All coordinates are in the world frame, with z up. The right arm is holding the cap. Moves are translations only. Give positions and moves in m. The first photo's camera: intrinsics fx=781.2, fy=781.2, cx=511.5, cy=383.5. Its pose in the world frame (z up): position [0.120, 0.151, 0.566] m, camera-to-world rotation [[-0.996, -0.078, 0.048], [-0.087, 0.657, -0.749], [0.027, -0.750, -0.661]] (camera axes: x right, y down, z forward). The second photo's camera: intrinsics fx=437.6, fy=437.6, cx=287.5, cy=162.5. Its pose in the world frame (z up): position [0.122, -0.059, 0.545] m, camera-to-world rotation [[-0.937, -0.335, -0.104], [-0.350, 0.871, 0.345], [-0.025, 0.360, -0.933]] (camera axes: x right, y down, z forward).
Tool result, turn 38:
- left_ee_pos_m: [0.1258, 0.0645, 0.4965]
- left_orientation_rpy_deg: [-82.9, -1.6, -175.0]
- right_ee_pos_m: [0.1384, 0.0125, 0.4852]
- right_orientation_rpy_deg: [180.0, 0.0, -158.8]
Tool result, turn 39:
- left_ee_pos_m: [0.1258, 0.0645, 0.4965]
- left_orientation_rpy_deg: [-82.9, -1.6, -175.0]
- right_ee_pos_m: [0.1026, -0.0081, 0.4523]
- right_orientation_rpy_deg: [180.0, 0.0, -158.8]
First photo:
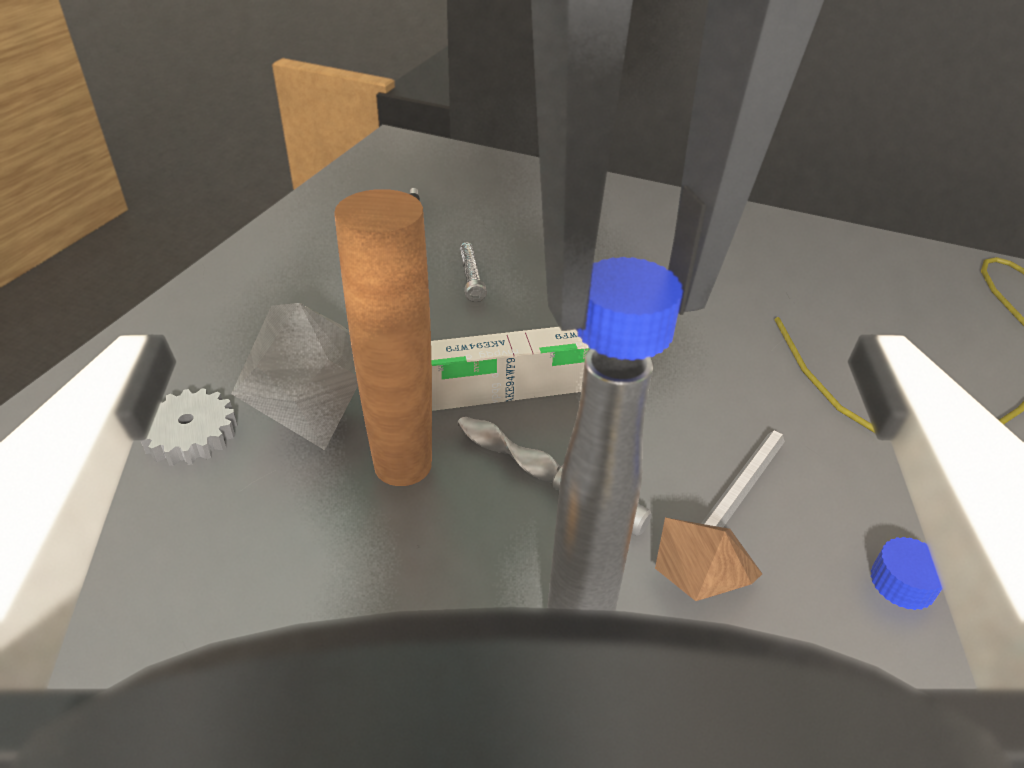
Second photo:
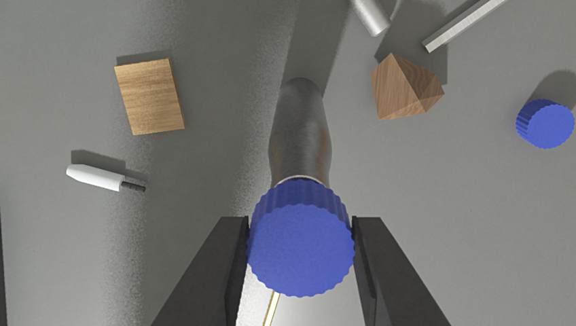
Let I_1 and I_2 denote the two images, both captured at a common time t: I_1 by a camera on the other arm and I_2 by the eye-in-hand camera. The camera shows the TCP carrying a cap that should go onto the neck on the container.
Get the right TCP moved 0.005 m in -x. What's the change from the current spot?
[-0.0050, 0.0000, 0.0000]
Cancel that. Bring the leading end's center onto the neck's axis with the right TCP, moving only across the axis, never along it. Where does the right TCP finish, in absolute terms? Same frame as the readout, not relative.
[0.1026, -0.0081, 0.4523]
